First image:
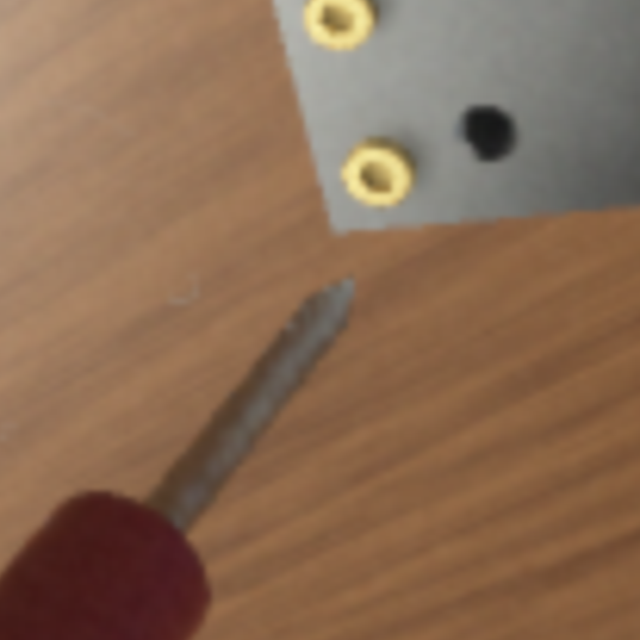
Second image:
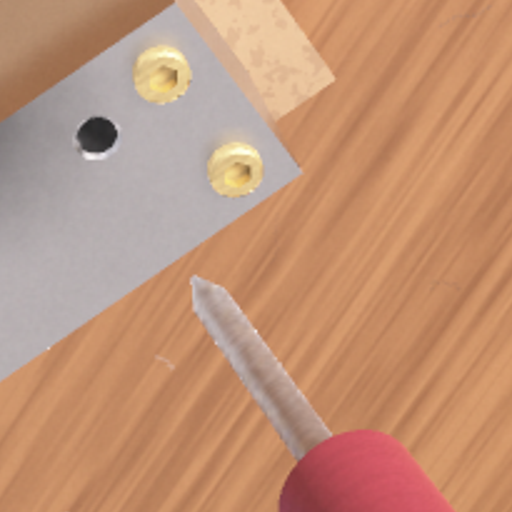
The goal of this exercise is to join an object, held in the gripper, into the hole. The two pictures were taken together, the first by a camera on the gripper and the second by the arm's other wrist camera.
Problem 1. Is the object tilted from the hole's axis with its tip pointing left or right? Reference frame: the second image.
left

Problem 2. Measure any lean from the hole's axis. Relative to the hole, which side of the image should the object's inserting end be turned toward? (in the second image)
Right

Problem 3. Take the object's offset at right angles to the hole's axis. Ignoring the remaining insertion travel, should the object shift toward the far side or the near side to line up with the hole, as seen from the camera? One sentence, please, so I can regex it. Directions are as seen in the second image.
It should shift toward the near side.

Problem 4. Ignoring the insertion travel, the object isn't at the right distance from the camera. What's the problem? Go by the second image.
It's too far from the camera.

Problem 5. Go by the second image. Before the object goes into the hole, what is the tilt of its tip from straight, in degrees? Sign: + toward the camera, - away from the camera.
-2°

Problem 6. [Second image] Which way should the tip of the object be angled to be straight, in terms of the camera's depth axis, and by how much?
Toward the camera, 2°

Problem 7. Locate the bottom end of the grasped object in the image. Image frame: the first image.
(352,279)

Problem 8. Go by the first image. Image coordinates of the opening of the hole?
(486,133)

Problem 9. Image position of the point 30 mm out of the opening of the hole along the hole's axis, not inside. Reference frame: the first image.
(401,304)

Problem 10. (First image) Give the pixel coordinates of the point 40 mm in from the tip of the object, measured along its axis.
(107,592)

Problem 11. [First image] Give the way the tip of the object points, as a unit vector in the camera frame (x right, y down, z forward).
[0.55, -0.41, 0.73]

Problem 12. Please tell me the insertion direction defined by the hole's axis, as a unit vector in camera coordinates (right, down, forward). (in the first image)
[0.45, -0.39, 0.80]

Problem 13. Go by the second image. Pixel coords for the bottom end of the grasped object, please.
(193,277)

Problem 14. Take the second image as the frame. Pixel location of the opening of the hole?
(97,137)

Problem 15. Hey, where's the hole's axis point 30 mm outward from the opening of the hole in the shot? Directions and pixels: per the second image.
(153,288)

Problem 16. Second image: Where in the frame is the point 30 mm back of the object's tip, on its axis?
(311,444)

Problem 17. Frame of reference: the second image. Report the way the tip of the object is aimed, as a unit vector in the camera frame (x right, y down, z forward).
[-0.41, -0.35, 0.85]

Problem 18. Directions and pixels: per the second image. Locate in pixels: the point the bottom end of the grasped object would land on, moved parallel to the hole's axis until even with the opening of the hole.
(134,132)

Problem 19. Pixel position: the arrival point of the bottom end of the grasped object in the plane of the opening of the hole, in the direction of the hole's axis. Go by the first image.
(441,116)

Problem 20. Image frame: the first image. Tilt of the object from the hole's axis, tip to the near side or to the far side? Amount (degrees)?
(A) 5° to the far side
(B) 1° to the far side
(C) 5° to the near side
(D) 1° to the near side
C

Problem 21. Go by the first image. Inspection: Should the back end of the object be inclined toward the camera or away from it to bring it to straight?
The back end should be inclined 5° toward the camera.
